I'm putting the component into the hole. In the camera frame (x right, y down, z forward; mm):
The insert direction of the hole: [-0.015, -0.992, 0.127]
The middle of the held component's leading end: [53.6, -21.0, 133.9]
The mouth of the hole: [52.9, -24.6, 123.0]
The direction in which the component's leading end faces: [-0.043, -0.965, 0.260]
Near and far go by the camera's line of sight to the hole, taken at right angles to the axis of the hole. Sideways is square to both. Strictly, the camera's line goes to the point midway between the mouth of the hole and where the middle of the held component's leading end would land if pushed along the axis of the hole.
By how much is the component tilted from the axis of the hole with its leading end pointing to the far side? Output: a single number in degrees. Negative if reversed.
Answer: 7
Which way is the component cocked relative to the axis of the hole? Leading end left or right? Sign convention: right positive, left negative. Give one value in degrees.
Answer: -5
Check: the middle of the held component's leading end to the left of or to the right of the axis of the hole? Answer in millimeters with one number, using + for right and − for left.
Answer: -3.9
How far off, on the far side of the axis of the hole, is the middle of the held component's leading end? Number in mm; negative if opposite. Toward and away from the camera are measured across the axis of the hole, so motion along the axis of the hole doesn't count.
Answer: 10.5
